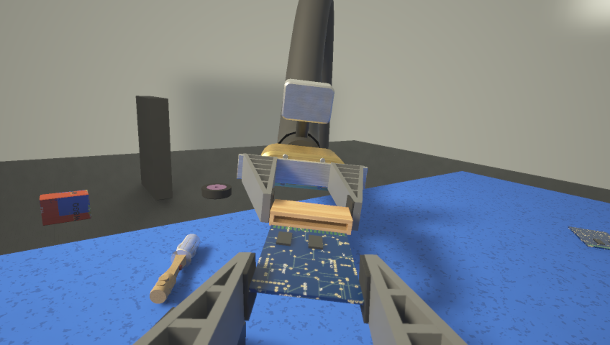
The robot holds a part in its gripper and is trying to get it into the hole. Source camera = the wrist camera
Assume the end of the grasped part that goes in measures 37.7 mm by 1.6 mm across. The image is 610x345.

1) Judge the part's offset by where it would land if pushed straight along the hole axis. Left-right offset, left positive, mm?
0.9 mm

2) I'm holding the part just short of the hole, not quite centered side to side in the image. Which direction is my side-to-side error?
Leftward.

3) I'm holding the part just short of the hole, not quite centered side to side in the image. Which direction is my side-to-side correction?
Rightward.

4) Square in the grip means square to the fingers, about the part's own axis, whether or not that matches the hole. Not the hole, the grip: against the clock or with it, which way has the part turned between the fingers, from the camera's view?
with
